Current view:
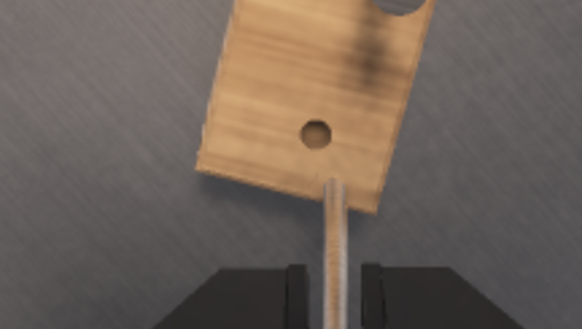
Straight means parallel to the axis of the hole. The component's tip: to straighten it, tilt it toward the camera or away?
Toward, by 3°.
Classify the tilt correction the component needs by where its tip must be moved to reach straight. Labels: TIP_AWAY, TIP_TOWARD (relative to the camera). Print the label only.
TIP_TOWARD
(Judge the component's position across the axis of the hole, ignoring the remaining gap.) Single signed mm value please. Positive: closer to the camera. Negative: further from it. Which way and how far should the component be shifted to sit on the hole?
3
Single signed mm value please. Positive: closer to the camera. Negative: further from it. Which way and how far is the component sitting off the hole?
-3
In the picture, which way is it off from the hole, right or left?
right
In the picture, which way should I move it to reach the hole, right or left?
left
